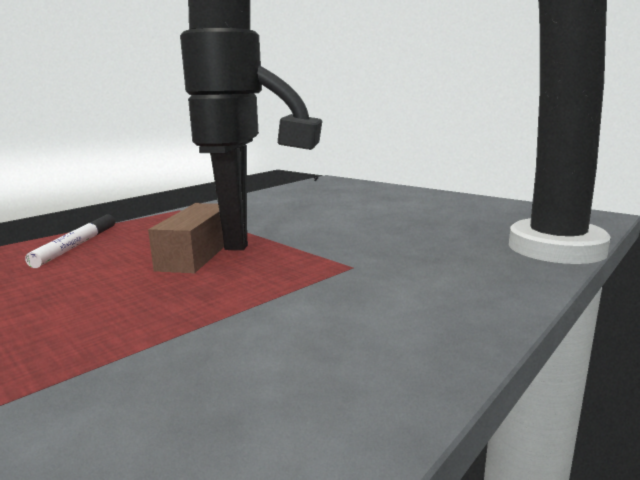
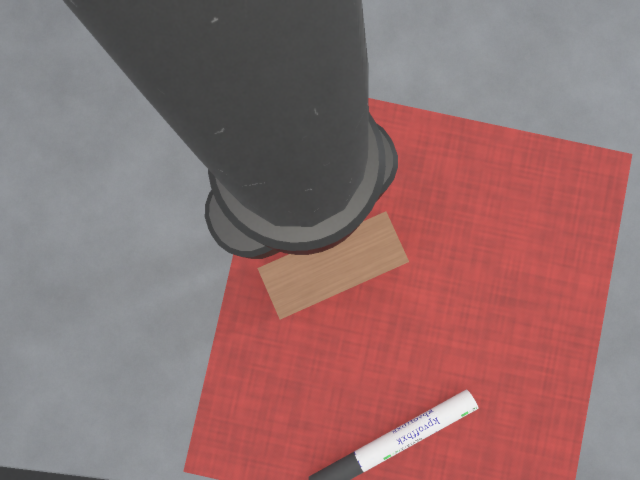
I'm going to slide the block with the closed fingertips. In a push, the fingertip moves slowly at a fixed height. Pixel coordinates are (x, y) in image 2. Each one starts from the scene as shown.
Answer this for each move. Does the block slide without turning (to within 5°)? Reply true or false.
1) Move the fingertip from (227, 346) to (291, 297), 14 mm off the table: true
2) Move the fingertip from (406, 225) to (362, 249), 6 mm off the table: true
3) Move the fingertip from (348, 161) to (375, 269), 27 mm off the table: false
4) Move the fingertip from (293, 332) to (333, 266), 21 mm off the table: false
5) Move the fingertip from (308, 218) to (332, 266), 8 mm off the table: true
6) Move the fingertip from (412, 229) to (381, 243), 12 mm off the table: true
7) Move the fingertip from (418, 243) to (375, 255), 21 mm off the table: true
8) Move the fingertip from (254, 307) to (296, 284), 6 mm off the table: true
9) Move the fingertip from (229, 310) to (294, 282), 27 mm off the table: true
